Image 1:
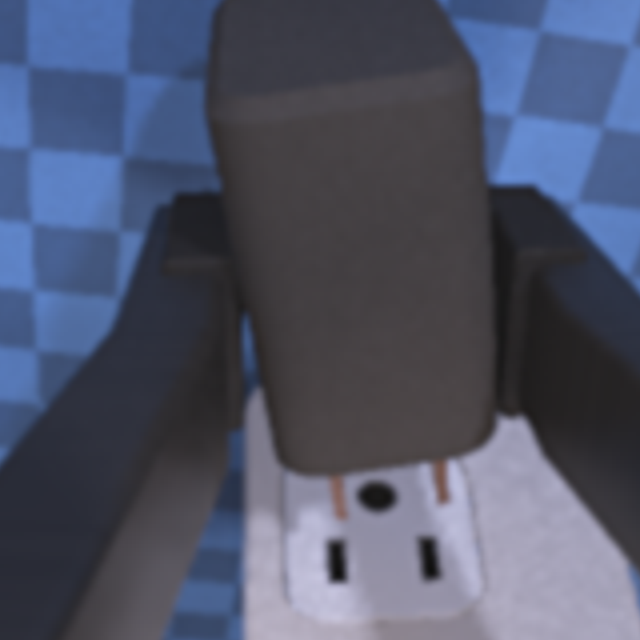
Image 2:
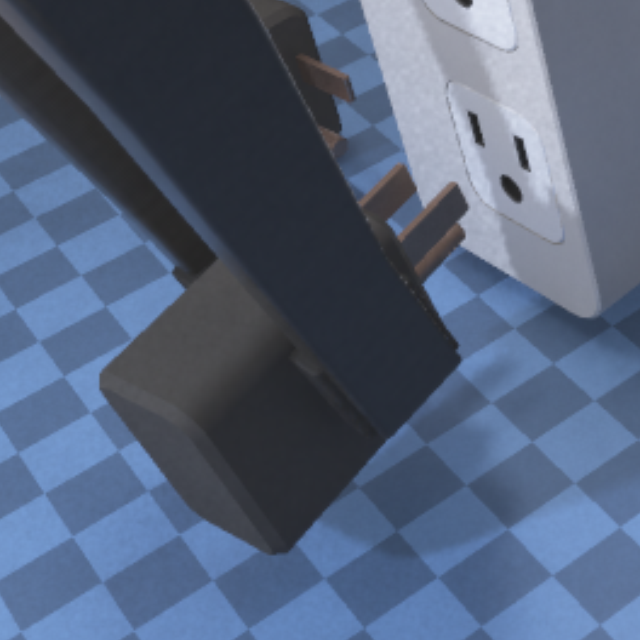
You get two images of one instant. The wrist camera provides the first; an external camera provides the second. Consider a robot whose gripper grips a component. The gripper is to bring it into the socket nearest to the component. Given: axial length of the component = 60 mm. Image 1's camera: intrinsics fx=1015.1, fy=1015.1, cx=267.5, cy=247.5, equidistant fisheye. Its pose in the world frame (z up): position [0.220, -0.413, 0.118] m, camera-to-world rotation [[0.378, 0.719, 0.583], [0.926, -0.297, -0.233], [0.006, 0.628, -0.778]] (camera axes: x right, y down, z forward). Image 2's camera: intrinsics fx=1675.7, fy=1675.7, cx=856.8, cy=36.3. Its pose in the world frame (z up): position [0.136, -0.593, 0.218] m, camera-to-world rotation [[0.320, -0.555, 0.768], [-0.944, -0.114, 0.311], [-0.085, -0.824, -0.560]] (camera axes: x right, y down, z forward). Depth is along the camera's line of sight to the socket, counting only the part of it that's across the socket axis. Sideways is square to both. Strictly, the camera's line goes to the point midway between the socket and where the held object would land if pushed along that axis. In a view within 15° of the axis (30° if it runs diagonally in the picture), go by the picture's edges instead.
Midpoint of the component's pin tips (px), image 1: (385, 469)
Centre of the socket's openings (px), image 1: (380, 529)
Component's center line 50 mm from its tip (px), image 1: (340, 113)
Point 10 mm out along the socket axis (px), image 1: (385, 486)
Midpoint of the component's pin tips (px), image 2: (445, 204)
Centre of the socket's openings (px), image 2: (504, 163)
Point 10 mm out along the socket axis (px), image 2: (461, 193)
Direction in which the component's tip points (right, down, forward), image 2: [0.51, -0.62, 0.59]
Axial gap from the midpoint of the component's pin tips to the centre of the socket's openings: 13.7 mm
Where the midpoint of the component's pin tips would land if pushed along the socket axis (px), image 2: (505, 163)
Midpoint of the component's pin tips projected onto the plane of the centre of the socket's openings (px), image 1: (378, 529)
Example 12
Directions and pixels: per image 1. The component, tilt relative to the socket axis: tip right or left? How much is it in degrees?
Right, 9.2 degrees
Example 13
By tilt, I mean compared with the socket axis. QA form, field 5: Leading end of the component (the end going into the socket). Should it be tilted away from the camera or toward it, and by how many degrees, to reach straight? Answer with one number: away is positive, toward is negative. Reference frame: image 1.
6.6°
